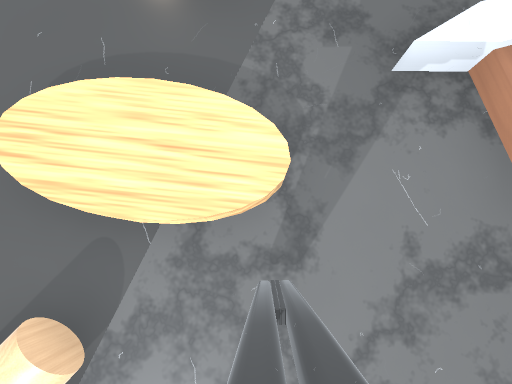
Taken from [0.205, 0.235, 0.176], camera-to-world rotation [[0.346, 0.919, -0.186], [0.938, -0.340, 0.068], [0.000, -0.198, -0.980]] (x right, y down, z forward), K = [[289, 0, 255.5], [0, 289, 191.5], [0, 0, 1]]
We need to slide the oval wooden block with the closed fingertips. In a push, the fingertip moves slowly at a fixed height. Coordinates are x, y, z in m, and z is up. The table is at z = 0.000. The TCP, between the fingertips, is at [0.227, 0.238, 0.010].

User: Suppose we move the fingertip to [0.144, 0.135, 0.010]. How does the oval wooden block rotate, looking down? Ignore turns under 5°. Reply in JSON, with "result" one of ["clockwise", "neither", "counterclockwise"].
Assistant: {"result": "neither"}
